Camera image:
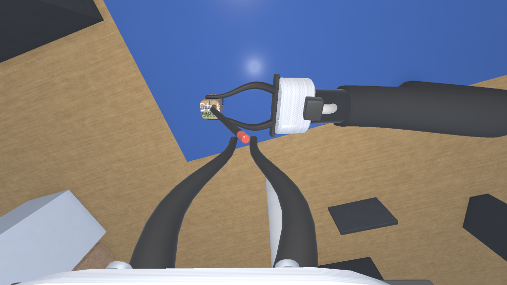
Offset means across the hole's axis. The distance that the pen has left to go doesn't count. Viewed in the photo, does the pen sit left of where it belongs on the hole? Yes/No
Yes

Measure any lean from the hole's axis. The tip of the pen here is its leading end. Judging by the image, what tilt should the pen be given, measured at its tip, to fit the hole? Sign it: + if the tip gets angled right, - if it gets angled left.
21°
